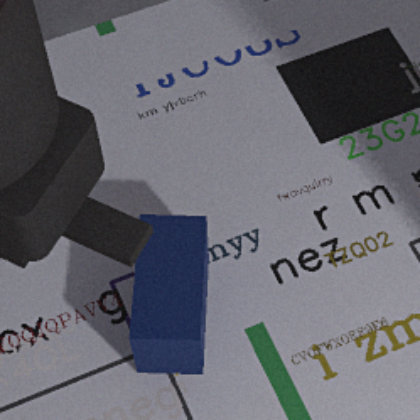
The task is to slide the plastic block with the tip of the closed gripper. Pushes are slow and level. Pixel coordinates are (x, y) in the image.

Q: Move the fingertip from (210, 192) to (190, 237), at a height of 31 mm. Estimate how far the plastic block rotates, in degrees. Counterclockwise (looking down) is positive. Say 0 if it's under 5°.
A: 0
